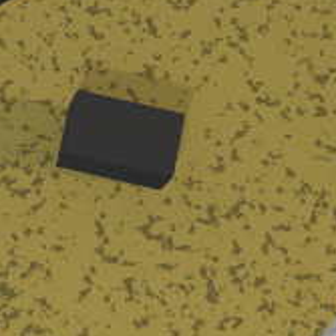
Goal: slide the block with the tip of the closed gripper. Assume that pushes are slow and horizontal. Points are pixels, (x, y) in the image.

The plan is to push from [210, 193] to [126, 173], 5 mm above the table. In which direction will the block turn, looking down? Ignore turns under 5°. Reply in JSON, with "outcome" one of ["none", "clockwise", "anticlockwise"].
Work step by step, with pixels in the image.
In the image, it goes mostly left.
The center of mass is at [119, 140]. Projected to the push's height, it's at [116, 144].
The push's line passes below the center of mass.
Pushing left, below the center of mass, turns it clockwise.
Answer: {"outcome": "clockwise"}
